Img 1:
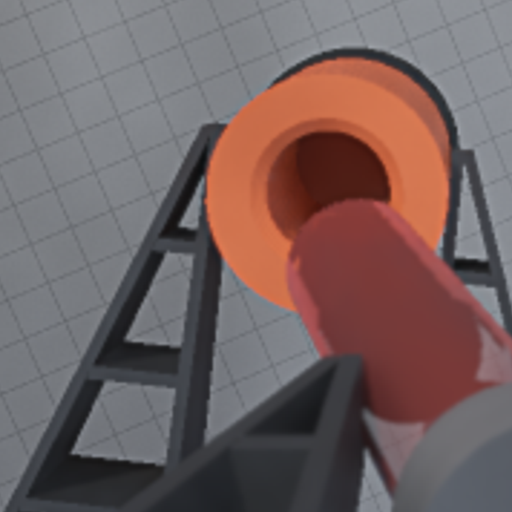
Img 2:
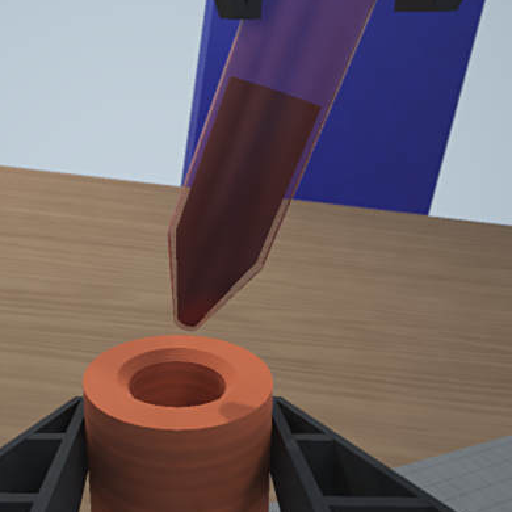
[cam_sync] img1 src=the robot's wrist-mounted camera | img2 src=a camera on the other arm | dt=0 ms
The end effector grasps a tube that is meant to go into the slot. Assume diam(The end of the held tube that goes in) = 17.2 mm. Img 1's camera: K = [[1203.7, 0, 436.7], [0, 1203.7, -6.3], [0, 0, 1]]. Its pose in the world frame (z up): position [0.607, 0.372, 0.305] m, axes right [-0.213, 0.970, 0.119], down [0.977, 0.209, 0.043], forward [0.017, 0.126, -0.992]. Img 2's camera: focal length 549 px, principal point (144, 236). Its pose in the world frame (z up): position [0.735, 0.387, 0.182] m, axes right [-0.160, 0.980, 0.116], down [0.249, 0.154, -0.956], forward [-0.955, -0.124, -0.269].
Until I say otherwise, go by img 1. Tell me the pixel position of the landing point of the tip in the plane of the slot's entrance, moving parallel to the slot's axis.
(336, 211)
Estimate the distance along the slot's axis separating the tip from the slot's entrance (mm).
11.1 mm
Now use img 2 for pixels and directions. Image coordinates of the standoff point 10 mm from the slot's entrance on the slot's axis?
(176, 325)
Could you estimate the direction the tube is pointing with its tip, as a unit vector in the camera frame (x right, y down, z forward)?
[-0.30, 0.89, 0.33]
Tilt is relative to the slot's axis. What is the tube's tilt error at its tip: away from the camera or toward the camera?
The tip is off by 5° away from the camera.
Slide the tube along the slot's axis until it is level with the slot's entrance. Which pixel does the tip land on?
(186, 380)
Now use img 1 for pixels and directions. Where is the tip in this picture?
(327, 227)
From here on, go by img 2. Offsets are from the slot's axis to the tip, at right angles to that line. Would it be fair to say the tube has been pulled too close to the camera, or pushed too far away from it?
pulled
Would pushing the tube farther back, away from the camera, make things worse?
No
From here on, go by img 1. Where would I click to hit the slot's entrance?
(326, 195)
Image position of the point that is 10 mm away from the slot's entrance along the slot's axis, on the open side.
(318, 208)
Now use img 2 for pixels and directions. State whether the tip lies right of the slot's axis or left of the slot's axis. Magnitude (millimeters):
right, 1.7 mm
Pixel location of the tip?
(185, 324)
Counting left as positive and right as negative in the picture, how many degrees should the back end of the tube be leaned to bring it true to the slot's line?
19°
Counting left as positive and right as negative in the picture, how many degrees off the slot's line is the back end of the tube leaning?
-19°
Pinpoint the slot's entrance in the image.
(176, 374)
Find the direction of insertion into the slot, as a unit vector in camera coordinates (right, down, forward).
[0.03, 0.97, 0.25]
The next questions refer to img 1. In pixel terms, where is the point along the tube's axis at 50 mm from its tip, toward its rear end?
(437, 388)
